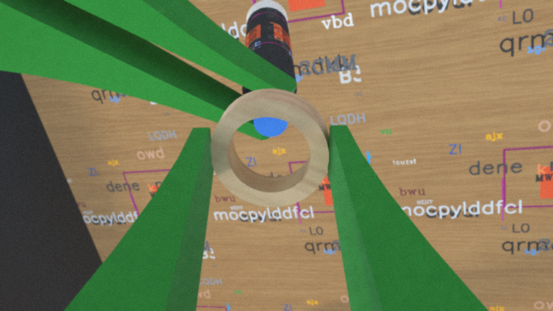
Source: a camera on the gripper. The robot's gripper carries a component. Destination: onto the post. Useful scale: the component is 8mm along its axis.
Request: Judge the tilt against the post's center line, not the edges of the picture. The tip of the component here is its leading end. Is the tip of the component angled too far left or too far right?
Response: Too far right

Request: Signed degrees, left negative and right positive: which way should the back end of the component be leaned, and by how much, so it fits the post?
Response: +7°

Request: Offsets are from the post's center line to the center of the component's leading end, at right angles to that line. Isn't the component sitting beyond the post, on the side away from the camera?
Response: No

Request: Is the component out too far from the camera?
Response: No

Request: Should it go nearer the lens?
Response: No

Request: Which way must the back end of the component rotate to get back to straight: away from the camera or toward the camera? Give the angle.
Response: Away from the camera, 7°

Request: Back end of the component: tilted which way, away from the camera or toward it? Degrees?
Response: Toward the camera, 7°

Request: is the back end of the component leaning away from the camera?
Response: no
